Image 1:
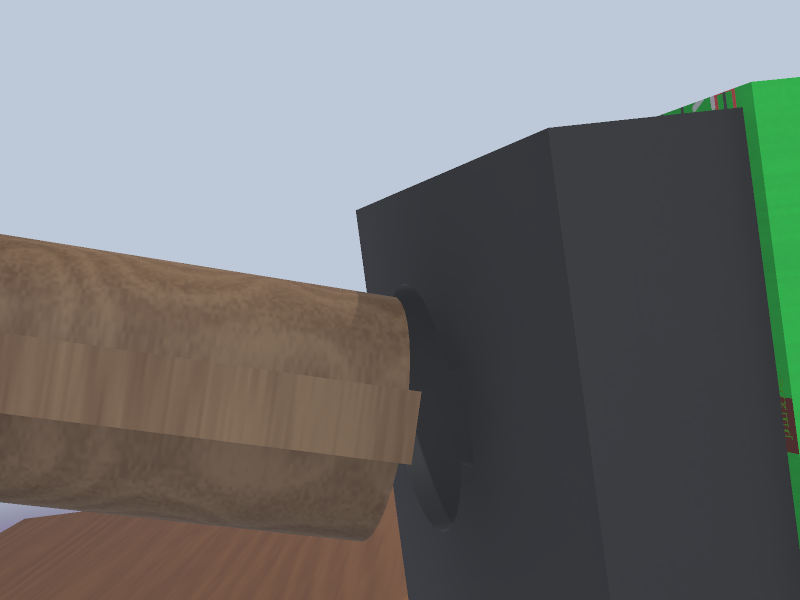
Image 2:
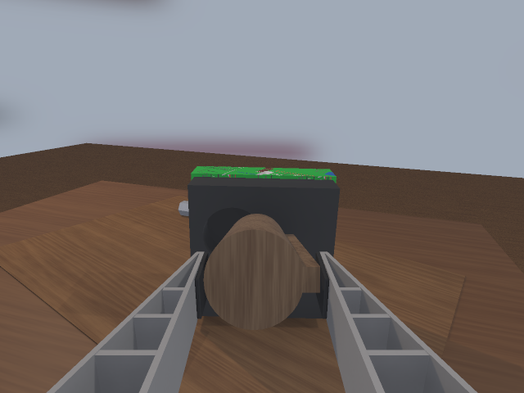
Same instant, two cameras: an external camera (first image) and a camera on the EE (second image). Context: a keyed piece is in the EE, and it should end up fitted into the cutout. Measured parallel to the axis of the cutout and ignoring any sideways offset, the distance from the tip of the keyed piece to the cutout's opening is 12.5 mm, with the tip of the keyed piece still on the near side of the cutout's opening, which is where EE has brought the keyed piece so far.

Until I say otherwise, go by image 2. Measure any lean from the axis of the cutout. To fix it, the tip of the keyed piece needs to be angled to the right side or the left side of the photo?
It needs to be angled to the left side.
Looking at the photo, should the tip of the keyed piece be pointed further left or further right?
It should be pointed further left.
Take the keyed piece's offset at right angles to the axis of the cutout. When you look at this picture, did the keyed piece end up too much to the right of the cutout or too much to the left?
right
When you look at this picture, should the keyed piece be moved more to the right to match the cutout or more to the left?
left
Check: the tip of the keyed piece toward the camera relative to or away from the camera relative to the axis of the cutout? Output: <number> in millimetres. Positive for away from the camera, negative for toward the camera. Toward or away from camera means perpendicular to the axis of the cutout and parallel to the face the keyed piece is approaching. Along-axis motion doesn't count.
-3
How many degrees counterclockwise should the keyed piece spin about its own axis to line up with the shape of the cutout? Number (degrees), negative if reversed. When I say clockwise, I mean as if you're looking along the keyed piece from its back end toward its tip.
-1
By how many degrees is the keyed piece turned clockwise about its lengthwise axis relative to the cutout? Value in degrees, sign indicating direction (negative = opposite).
-1
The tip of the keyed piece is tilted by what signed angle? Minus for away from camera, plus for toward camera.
-16°
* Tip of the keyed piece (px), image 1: (374, 417)
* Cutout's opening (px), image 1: (421, 407)
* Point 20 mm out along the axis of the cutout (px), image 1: (311, 425)
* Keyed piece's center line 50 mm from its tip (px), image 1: (57, 374)
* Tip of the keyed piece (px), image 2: (256, 241)
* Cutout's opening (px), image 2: (232, 236)
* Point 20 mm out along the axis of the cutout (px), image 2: (230, 247)
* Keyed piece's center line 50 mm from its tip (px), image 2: (255, 254)
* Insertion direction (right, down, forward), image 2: [0.00, -0.29, 0.96]
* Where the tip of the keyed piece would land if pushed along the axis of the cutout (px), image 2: (256, 234)
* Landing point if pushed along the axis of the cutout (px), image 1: (447, 405)
